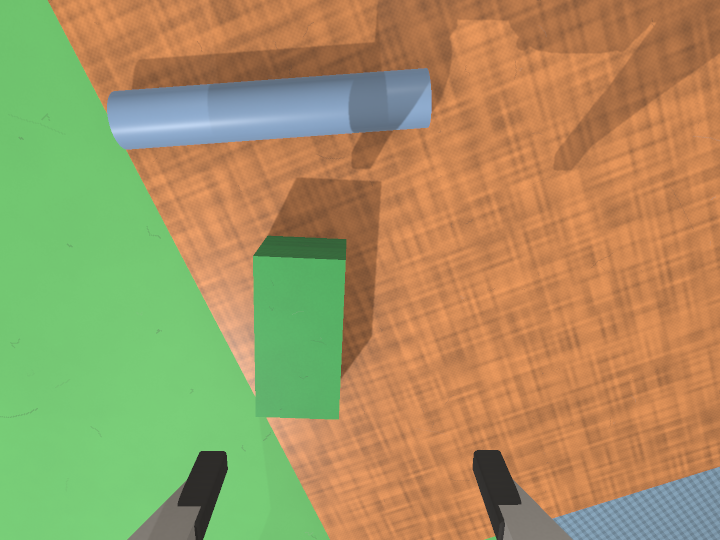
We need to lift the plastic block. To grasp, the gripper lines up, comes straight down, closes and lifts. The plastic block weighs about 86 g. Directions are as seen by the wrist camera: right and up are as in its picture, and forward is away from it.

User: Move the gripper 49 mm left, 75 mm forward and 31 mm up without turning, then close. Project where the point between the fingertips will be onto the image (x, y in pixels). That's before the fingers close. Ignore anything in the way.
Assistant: [245, 326]

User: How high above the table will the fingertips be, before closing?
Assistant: 19 mm

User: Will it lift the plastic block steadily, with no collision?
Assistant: No.

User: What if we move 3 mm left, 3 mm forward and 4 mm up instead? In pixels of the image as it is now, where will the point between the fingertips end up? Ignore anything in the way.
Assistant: [340, 442]

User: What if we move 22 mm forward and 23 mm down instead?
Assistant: [351, 503]

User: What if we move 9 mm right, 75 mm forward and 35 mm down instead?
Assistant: [374, 471]

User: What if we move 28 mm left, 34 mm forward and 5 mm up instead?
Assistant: [277, 411]
